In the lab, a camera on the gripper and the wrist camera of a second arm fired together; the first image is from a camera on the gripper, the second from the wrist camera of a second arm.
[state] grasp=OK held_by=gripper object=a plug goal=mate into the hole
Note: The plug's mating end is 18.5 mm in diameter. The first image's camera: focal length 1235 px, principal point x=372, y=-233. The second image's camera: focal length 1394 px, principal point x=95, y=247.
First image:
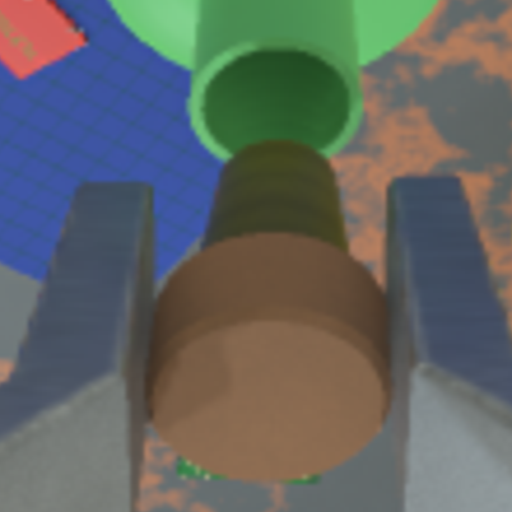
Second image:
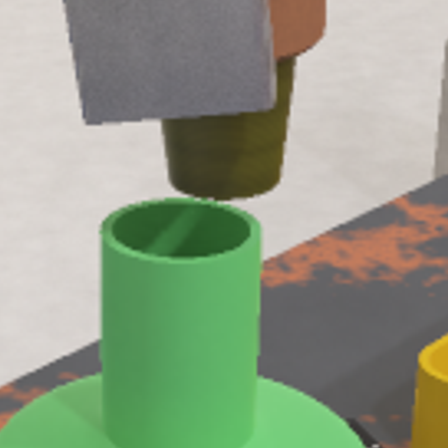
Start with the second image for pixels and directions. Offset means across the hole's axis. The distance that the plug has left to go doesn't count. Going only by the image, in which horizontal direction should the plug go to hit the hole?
Leftward
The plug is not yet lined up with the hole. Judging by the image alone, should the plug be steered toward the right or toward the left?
Toward the left
